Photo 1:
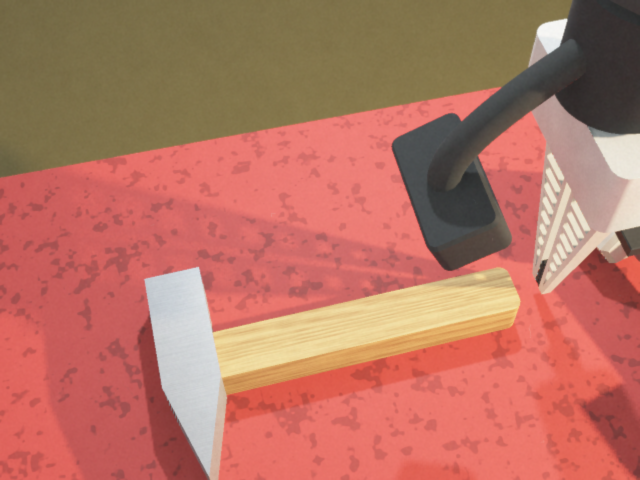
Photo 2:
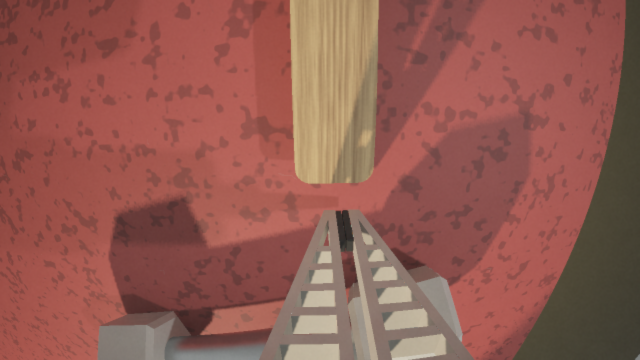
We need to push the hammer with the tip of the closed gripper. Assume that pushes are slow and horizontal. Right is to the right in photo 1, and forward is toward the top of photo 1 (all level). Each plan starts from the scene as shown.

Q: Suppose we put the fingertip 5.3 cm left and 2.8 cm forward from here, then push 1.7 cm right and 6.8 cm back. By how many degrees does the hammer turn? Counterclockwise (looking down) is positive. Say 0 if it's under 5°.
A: -18

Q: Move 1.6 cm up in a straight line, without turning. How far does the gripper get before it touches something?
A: All the way

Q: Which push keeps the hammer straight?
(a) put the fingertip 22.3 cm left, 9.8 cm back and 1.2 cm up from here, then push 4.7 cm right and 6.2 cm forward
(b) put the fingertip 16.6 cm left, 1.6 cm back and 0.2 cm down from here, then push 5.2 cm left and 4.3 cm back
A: (a)
